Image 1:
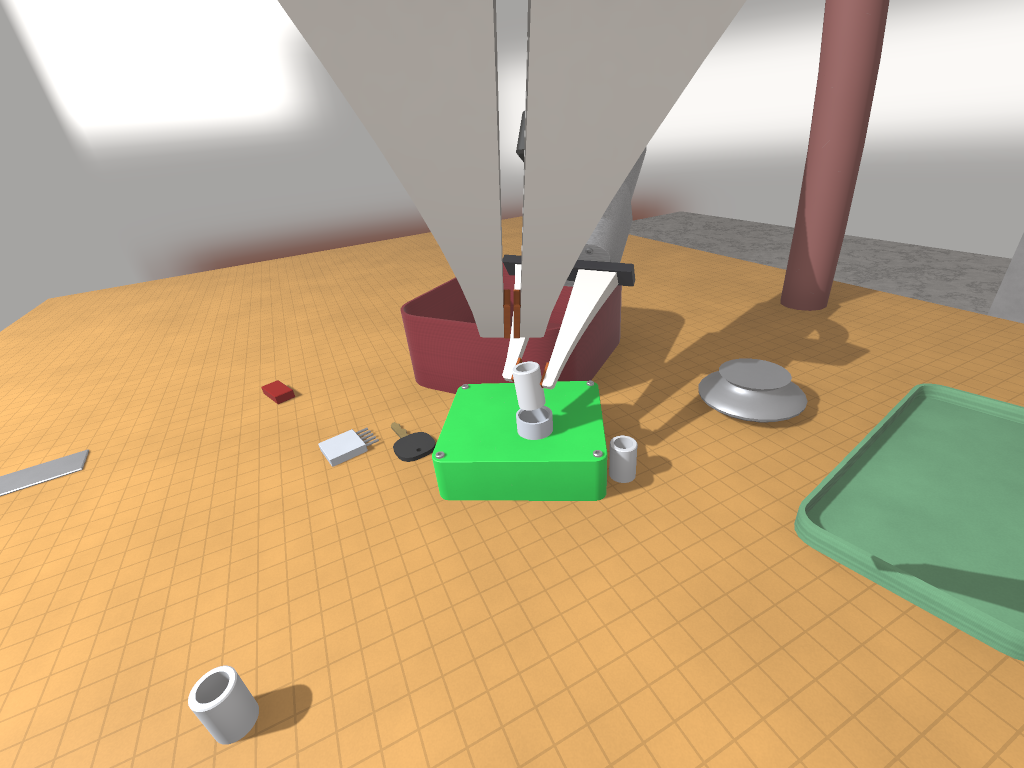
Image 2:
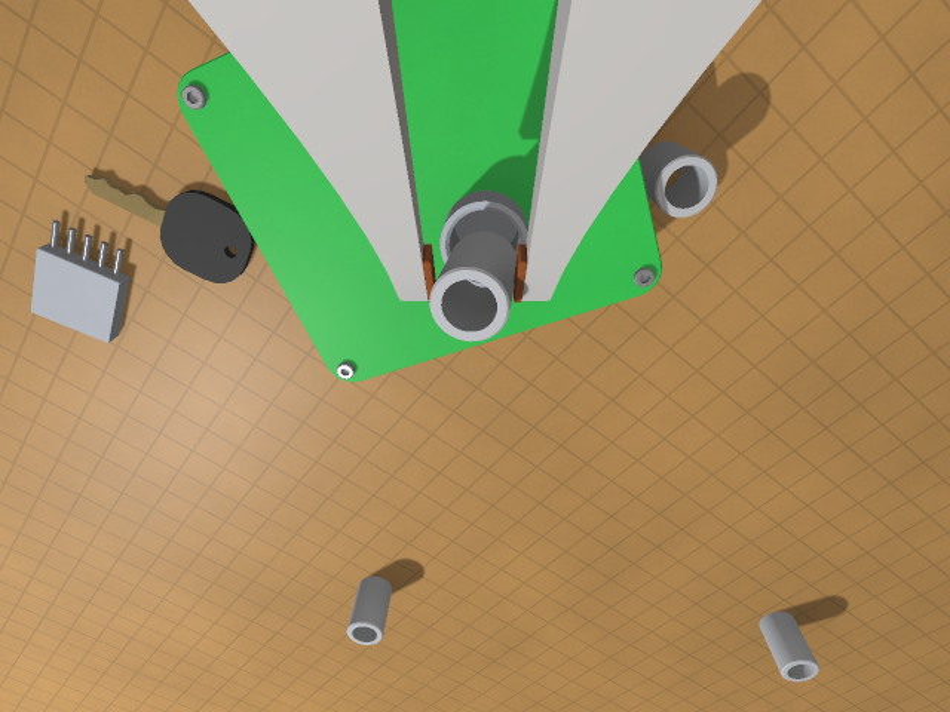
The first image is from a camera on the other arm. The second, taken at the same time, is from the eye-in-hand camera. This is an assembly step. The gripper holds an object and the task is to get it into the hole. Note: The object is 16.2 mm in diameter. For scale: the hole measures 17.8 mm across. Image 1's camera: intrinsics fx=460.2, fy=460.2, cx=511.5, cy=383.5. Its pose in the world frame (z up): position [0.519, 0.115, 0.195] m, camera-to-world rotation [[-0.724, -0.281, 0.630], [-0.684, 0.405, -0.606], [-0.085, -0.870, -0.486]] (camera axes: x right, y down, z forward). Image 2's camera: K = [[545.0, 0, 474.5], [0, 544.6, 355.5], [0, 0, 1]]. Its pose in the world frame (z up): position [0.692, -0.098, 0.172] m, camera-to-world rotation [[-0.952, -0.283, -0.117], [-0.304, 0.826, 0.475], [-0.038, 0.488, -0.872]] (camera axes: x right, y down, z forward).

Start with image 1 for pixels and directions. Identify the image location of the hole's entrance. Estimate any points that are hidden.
(534, 414)
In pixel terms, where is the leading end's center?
(532, 403)
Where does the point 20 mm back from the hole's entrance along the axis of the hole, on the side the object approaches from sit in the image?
(532, 385)
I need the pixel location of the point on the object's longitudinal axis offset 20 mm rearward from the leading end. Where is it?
(526, 373)
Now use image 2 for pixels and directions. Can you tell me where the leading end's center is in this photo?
(484, 265)
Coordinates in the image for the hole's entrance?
(484, 246)
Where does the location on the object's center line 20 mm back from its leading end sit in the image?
(472, 298)
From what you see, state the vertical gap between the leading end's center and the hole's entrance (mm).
9 mm
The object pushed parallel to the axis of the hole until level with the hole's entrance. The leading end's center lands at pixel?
(485, 253)
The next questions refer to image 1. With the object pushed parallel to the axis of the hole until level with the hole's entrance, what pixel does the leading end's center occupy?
(533, 415)
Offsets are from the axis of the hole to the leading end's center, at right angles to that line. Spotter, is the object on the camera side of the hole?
Yes
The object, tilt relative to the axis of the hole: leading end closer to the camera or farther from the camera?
Closer
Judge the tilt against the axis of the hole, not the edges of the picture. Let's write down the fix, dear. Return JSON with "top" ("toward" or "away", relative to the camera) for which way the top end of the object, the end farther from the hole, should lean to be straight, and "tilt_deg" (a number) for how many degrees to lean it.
{"top": "toward", "tilt_deg": 2.4}
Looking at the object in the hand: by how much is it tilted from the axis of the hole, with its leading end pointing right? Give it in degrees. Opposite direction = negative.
+5.2
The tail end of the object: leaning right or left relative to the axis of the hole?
Left
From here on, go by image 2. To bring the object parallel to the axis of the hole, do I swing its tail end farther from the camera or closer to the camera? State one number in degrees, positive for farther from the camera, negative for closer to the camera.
-0.4
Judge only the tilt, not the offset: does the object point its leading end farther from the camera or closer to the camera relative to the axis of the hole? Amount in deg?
Closer, 0.4°
